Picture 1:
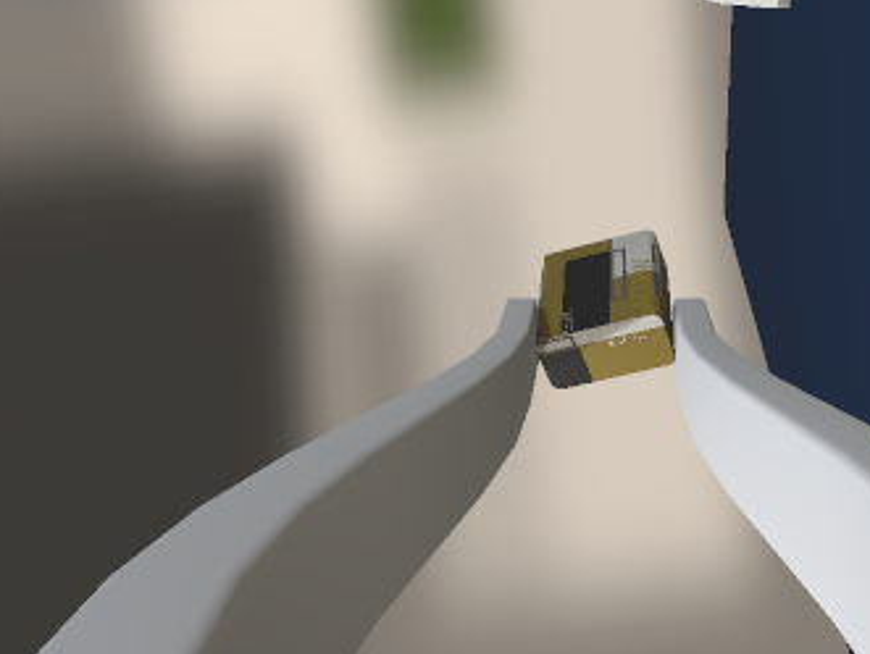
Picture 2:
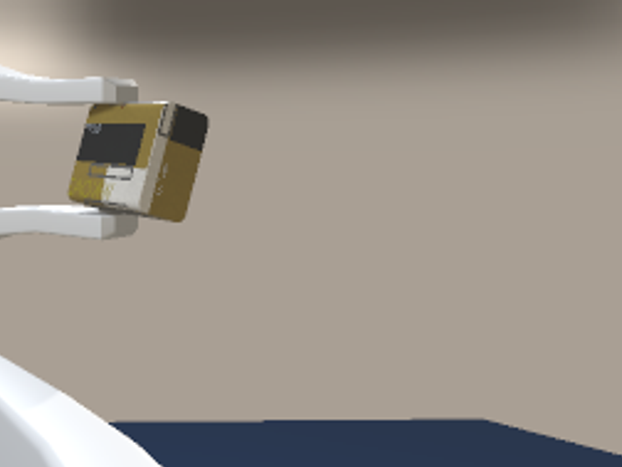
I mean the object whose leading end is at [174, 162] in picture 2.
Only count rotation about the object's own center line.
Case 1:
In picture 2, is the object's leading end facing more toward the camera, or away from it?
Toward
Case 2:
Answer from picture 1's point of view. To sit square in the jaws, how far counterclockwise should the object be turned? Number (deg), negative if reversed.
-17
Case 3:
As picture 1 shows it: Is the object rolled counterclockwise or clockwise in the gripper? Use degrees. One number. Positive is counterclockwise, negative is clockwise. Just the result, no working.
17
